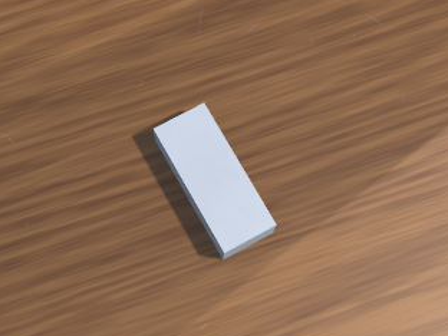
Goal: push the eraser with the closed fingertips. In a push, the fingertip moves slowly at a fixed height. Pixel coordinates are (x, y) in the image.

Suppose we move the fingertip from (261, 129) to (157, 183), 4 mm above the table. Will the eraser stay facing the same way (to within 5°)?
No
